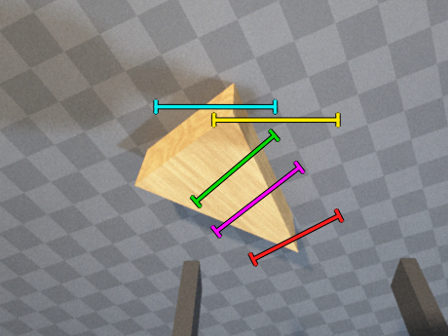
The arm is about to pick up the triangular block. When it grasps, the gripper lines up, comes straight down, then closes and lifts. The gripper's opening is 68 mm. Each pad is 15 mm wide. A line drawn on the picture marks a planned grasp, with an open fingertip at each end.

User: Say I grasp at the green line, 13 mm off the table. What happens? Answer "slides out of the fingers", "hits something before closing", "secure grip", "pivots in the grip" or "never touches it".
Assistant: secure grip
